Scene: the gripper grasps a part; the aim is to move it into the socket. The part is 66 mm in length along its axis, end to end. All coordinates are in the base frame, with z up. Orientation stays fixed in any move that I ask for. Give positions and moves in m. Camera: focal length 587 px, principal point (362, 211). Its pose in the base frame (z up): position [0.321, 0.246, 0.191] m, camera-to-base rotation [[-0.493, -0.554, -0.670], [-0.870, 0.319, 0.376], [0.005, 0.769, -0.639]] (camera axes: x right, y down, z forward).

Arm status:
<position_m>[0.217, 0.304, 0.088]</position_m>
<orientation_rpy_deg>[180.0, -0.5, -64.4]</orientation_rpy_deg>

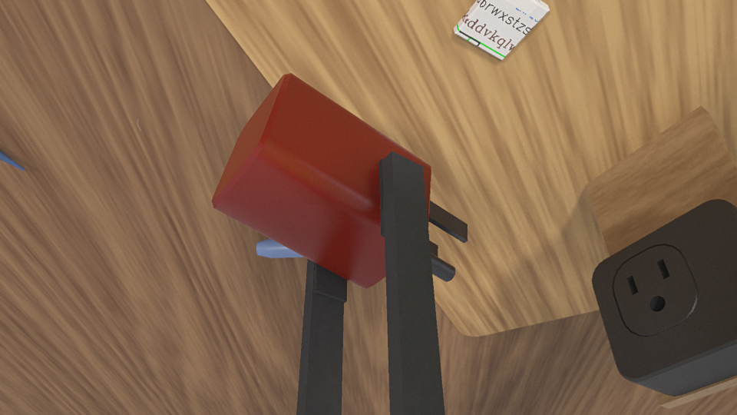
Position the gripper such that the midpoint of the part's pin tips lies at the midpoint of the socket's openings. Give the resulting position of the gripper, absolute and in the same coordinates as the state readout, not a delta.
[0.143, 0.257, 0.073]
